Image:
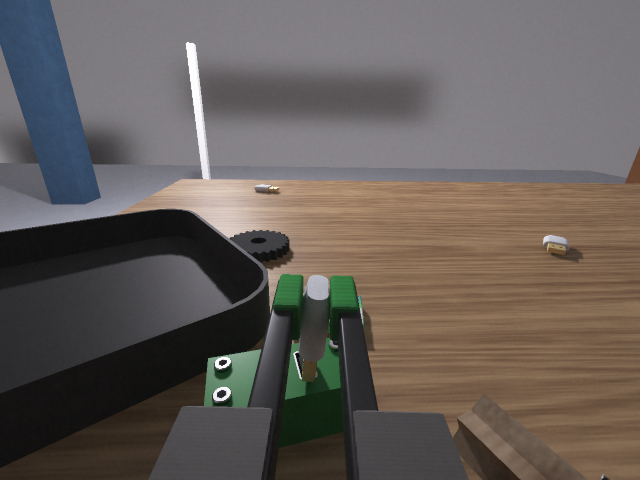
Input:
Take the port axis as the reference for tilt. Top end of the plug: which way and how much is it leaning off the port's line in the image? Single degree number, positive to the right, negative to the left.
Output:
4.5°
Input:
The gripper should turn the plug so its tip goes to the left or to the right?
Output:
So the tip goes to the right.
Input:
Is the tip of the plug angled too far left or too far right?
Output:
Too far left
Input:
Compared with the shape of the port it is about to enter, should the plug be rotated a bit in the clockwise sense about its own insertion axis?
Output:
No
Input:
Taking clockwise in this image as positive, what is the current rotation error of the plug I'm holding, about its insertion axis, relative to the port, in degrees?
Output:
+15.6°
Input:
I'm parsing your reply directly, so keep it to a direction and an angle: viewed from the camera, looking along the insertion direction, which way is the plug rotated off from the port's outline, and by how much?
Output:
clockwise 15.6°
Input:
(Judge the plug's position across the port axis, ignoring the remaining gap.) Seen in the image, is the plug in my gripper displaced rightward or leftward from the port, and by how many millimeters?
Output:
Rightward, 1.3 mm
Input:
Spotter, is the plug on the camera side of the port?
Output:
Yes
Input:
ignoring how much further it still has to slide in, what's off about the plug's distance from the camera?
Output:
it's too close
